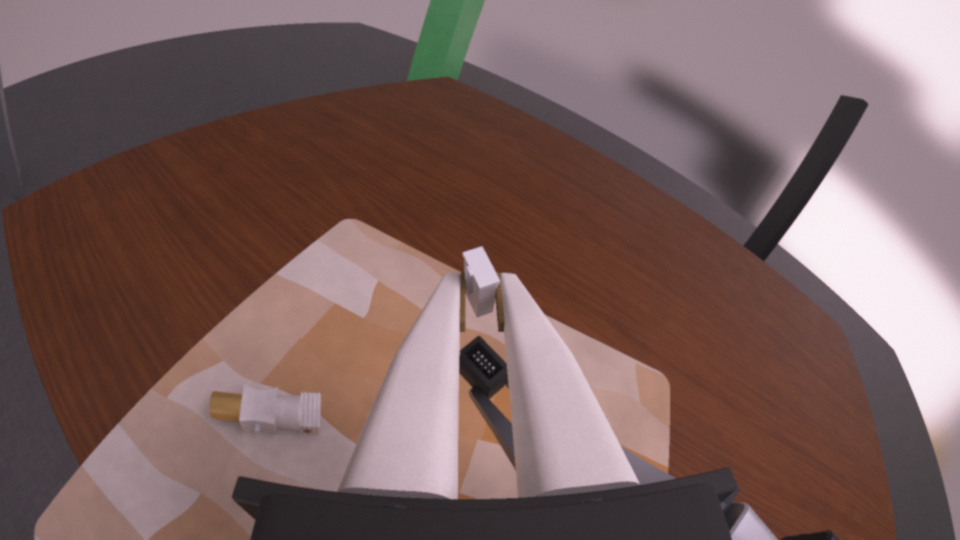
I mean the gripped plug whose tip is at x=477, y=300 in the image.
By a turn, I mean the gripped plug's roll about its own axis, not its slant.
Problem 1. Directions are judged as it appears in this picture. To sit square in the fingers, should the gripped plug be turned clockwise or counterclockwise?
Clockwise
